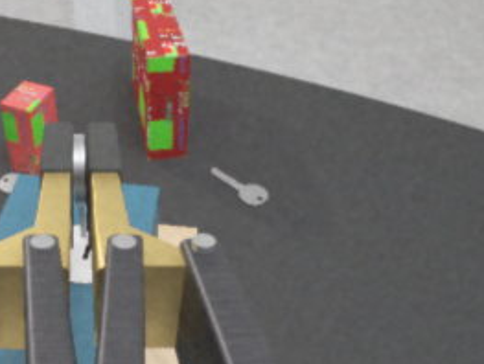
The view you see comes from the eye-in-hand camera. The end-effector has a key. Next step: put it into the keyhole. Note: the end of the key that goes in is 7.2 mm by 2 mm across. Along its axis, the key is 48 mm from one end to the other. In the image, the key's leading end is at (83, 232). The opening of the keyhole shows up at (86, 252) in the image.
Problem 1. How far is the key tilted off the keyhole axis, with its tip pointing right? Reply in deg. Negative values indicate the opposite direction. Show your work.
Tip at (83, 232)
30 mm back along its center line: (80, 185)
If it were straight, that would be at (76, 164)
The difference has a component of 2.1 px right
At about 3.36 px/mm, that's 2.1 / 3.36 = 0.6 mm
Its upper end leans asin(0.6 / 30) = 1° that way, so its tip points left
Answer: -1

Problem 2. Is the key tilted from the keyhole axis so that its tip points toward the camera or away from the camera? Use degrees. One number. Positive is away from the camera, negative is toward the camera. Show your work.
Tip at (83, 232)
30 mm back along its center line: (80, 185)
If it were straight, that would be at (76, 164)
The difference has a component of 18.1 px toward the camera
At about 2.22 px/mm, that's 18.1 / 2.22 = 8.2 mm
Its upper end leans asin(8.2 / 30) = 16° that way, so its tip points away from the camera
Answer: 16

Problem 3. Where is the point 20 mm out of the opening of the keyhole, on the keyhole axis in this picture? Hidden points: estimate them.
(82, 212)

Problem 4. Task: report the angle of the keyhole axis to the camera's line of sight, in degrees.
42

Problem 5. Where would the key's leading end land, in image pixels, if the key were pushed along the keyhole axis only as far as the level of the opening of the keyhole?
(86, 258)

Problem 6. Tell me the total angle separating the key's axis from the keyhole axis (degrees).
16
